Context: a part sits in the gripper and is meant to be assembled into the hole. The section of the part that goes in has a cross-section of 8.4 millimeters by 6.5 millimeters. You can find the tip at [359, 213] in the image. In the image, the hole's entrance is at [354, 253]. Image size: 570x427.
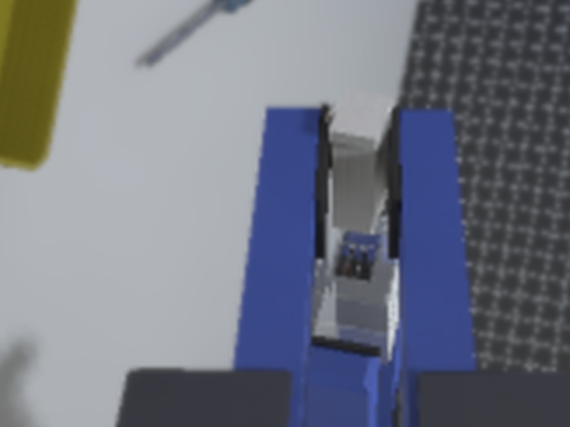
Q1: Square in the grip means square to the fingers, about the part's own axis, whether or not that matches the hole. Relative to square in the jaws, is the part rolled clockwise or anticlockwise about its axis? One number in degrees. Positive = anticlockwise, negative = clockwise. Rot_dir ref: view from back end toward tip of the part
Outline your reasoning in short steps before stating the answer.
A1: Across its tip, its midline runs from [339, 209] to [379, 217]
Square in the fingers, that would run from [339, 213] to [379, 214]
So it's rolled about 15° clockwise
Answer: -15
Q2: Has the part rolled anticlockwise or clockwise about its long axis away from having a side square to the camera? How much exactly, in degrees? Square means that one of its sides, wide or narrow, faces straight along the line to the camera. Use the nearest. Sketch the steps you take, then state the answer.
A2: Across its tip, its midline runs from [339, 209] to [379, 217]
Square to the camera, that would run from [339, 213] to [379, 214]
So it's rolled about 14° clockwise
Answer: 14° clockwise
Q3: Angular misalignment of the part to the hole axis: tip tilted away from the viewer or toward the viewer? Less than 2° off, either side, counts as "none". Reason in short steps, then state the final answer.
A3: Tip at [359, 213]
20 mm back along its center line: [361, 117]
If it were straight, that would be at [355, 135]
The difference has a component of 18.9 px away from the viewer
At about 5.43 px/mm, that's 18.9 / 5.43 = 3.5 mm
Its back end leans asin(3.5 / 20) = 10° that way, so its tip points toward the viewer
Answer: toward
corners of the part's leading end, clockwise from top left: [347, 191], [385, 199], [372, 236], [332, 228]
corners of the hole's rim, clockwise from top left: [339, 227], [381, 234], [369, 281], [326, 273]
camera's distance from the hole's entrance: 15.5 cm
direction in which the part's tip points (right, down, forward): [-0.05, 0.72, 0.69]
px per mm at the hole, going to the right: 6.0
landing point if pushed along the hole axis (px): [360, 242]
